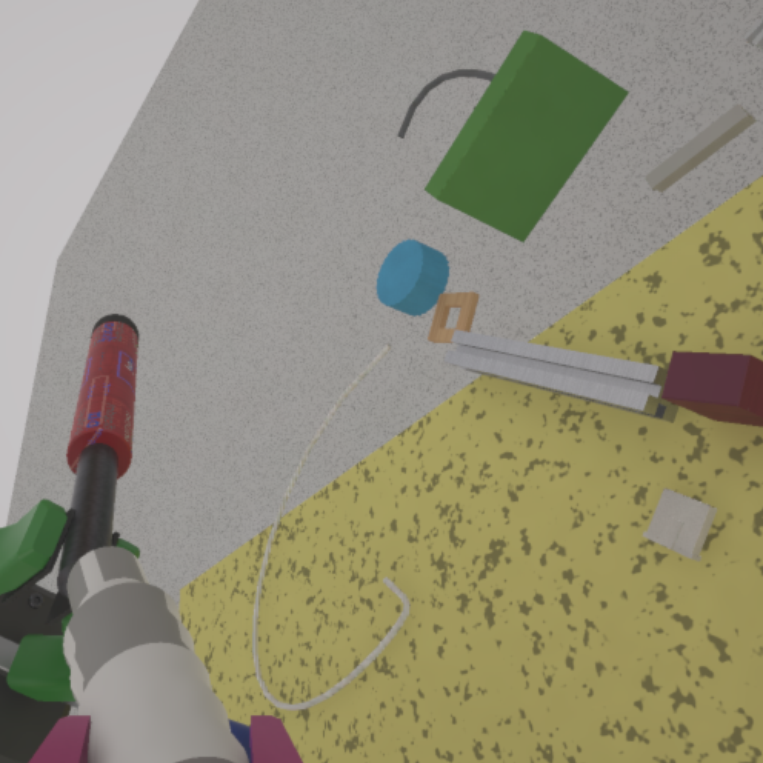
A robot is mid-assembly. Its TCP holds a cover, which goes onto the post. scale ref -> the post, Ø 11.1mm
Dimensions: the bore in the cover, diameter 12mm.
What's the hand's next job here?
Swing the cover's rear end 13° left and 8° to the far side, pivoting on its leading end. Move the cover 4.8 mm left and 5.1 mm to the far side. Then push it straight on.
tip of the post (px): [81, 586]
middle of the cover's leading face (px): [105, 580]
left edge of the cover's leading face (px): [67, 582]
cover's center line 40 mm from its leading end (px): [150, 714]
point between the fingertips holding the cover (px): [170, 726]
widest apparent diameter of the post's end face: 38 px
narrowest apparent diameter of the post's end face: 30 px
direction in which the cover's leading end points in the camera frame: [-0.32, -0.25, 0.91]
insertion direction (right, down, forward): [-0.08, -0.37, 0.93]
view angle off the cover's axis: 34°
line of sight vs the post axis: 40°
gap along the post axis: 3.6 mm
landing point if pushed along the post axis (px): [106, 569]
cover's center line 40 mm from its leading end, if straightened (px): [89, 745]
